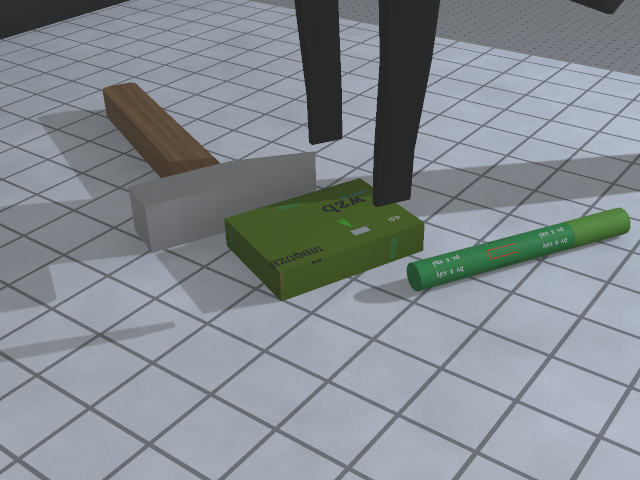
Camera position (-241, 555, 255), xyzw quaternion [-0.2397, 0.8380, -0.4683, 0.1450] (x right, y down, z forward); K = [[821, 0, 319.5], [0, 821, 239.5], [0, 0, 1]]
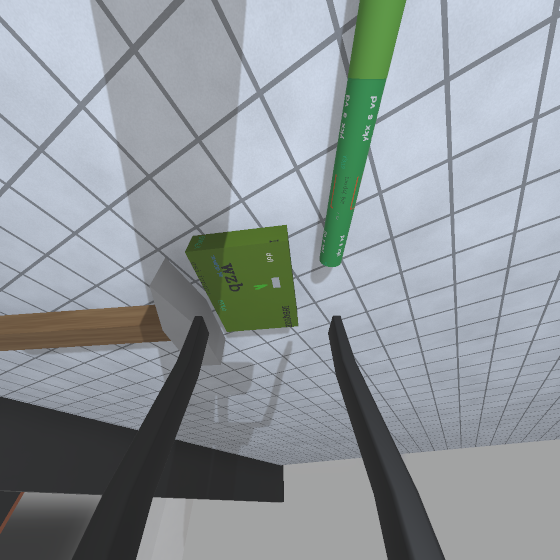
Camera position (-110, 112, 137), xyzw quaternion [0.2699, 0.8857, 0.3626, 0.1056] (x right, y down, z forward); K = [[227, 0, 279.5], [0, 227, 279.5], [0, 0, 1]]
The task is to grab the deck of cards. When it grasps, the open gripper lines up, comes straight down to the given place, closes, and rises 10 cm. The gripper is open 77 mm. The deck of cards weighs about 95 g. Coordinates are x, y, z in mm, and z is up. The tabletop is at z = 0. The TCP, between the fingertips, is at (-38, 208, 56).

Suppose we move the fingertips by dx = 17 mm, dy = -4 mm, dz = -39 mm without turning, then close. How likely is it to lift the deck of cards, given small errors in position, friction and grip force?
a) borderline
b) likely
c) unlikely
a

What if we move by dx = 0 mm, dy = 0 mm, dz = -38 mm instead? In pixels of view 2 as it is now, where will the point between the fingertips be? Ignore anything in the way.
(269, 282)

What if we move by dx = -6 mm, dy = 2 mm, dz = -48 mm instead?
(277, 271)
